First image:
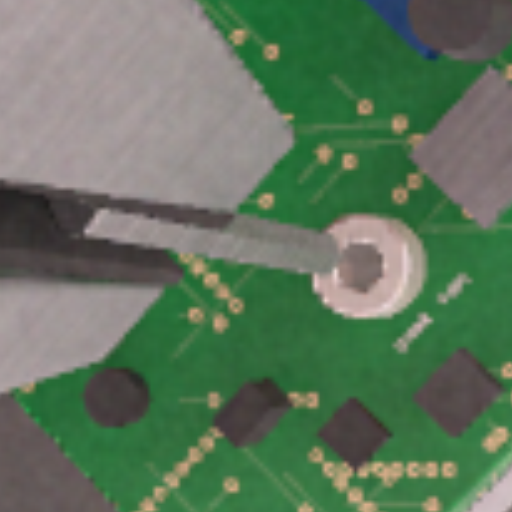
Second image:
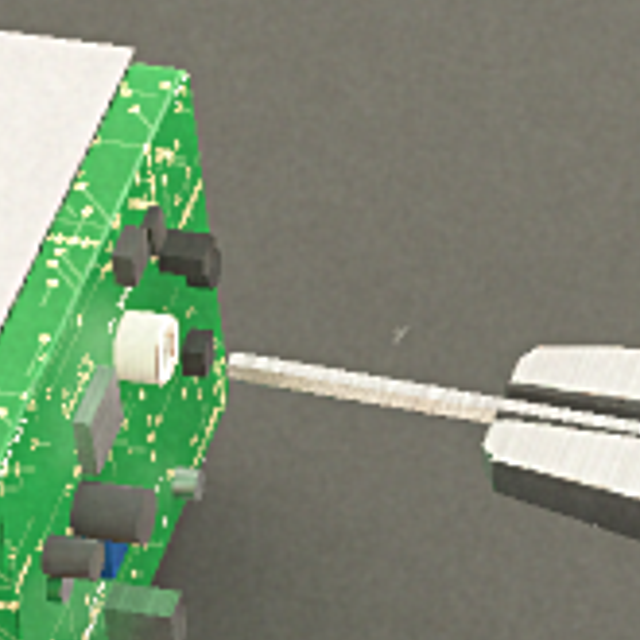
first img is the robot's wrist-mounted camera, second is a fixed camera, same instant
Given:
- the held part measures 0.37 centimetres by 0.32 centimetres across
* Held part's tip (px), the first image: (321, 254)
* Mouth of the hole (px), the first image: (357, 265)
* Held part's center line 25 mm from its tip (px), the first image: (223, 235)
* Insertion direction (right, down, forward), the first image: [0.38, -0.04, 0.92]
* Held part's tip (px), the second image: (229, 365)
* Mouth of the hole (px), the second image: (168, 350)
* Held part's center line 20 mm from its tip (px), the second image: (387, 392)
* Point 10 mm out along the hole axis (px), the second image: (248, 361)
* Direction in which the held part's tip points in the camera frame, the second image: [-0.98, -0.16, 0.11]
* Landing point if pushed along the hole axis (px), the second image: (169, 357)
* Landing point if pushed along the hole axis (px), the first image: (349, 256)

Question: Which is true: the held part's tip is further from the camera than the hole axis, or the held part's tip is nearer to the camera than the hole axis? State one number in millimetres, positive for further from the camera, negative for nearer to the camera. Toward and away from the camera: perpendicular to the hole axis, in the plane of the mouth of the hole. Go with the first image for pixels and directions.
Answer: 0.7

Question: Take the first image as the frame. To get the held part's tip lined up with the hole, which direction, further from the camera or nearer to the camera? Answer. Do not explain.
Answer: Nearer

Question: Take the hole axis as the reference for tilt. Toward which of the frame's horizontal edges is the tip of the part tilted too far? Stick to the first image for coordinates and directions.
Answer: Toward the bottom edge

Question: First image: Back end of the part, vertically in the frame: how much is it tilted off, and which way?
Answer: 2°, up

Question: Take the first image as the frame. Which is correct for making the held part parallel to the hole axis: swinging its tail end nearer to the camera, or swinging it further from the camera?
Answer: Further

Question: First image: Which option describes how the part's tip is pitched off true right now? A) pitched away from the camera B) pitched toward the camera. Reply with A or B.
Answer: A

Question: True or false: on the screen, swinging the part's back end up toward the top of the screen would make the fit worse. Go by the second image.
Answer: False

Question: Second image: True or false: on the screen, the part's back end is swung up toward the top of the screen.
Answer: False
